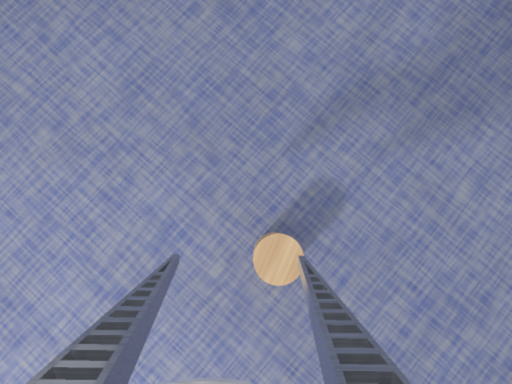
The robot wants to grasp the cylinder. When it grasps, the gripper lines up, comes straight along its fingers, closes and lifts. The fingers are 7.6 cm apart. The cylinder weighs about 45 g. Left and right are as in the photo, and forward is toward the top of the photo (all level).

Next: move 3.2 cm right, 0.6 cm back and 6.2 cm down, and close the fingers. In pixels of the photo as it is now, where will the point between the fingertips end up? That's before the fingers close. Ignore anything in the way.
(280, 258)

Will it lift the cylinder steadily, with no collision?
Yes

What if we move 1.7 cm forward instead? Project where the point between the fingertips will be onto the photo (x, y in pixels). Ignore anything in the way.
(238, 232)

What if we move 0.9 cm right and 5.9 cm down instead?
(253, 251)

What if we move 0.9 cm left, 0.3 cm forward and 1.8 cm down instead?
(227, 251)
